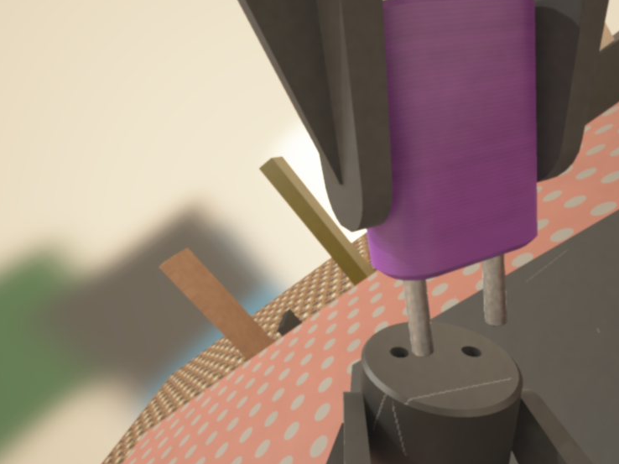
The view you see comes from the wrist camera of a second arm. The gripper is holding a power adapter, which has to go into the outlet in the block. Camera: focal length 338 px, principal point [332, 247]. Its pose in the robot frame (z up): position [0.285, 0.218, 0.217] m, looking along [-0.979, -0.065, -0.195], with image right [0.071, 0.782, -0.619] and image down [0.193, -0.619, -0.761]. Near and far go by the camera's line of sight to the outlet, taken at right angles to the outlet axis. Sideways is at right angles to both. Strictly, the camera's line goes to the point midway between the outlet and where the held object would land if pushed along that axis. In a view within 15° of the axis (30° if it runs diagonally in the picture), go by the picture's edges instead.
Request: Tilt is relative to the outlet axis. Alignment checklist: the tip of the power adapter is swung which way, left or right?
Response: right
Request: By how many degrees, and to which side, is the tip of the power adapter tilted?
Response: 9° to the right
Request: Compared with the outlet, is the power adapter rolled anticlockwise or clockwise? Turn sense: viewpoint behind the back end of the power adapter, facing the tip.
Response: Anticlockwise
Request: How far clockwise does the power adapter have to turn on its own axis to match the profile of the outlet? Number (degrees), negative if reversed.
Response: +20
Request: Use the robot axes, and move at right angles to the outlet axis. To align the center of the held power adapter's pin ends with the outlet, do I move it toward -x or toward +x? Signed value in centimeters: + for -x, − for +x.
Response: +1.39
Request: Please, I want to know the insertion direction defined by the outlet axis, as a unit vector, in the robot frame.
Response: [-0.09, -0.60, -0.79]
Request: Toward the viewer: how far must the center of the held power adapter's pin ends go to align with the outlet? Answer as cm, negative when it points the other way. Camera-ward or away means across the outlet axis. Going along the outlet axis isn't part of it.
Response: -1.30
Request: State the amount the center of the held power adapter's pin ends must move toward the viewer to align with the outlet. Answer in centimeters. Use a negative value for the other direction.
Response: -1.30
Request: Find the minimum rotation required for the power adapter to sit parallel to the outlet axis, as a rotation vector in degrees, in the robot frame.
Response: [-10, 1, 0]
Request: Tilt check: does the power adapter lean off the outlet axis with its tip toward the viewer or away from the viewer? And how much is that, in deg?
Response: 4 degrees away
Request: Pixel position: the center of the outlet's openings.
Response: [435, 351]
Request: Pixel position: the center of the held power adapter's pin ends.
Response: [461, 336]
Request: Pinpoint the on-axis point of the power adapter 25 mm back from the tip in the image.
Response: [451, 223]
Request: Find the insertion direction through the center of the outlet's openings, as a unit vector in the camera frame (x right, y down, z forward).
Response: [0.01, 0.96, 0.28]
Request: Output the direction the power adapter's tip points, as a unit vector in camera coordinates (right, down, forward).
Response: [0.18, 0.94, 0.28]
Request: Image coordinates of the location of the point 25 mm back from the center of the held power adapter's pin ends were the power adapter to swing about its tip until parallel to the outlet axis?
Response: [473, 221]
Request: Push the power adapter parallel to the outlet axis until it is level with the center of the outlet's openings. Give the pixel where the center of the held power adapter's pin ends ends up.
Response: [455, 387]
